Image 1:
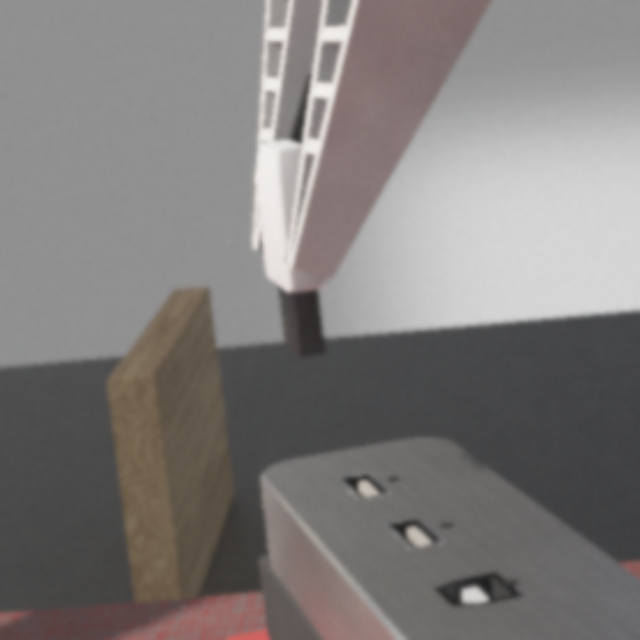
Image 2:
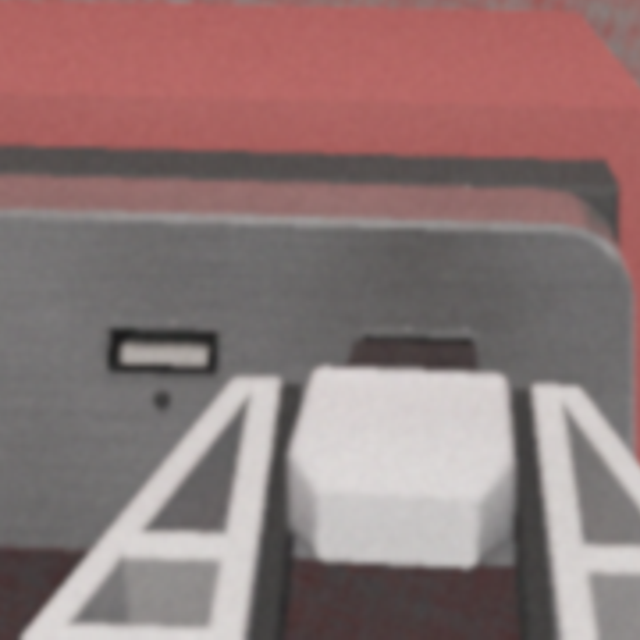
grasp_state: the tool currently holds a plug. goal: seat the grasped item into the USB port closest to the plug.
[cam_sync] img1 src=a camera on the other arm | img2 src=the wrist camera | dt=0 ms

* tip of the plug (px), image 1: (305, 349)
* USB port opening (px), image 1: (364, 485)
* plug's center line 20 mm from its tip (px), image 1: (291, 236)
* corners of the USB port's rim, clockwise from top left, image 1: (341, 478), (368, 473), (388, 492), (360, 497)
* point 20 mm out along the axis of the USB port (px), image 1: (353, 375)
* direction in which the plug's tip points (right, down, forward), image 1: [0.11, 0.98, 0.18]
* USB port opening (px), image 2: (417, 359)
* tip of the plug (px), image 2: (413, 365)
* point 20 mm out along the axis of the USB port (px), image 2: (415, 427)
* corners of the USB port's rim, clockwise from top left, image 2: (361, 334), (474, 338), (473, 384), (360, 380)
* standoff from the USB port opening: 26.1 mm
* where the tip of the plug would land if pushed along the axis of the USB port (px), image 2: (416, 285)
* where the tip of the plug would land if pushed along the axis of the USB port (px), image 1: (320, 493)

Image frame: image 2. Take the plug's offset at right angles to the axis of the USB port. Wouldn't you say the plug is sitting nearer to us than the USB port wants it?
Yes

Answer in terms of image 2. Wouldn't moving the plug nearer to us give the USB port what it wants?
No

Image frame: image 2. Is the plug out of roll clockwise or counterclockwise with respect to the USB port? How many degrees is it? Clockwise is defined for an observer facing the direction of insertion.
0 degrees

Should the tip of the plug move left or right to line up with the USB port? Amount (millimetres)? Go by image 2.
0.3 mm right
